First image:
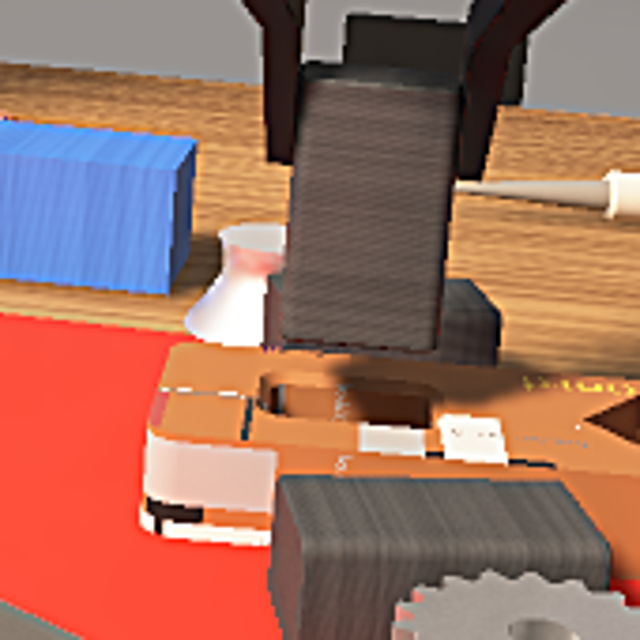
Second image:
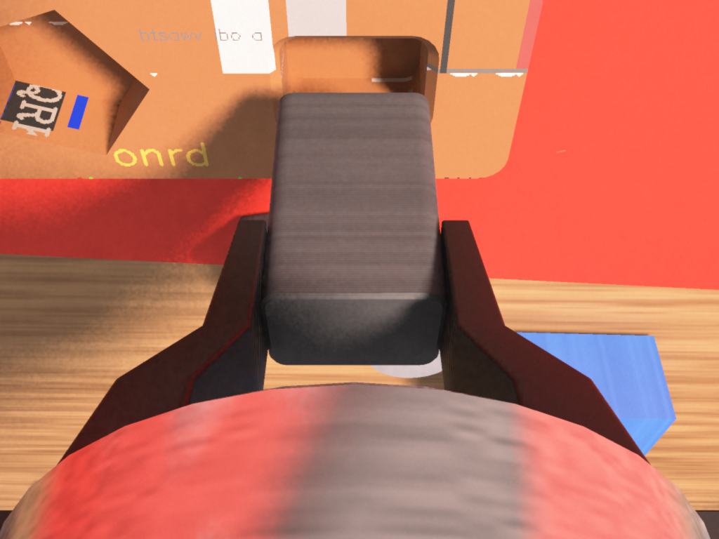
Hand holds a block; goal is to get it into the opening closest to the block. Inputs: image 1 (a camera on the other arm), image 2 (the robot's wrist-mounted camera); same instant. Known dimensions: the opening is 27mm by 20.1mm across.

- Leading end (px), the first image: (357,330)
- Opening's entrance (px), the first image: (351,398)
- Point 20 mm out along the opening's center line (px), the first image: (362,281)
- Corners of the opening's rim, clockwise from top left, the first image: (272,372), (430,386), (436,426), (266,411)
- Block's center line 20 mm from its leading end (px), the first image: (368,211)
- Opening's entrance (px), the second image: (353,89)
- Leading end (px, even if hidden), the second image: (353,132)
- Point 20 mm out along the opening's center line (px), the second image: (353,167)
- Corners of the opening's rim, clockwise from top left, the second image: (277,44), (430,44), (422,129), (285,129)
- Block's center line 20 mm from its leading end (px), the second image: (353,217)
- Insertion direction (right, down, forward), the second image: [0.00, -0.80, 0.60]
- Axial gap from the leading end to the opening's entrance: 12 mm
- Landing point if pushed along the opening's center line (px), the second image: (353,88)
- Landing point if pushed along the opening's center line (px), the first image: (351,399)
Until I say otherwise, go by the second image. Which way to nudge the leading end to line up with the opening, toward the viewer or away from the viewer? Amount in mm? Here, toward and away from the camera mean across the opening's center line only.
0 mm
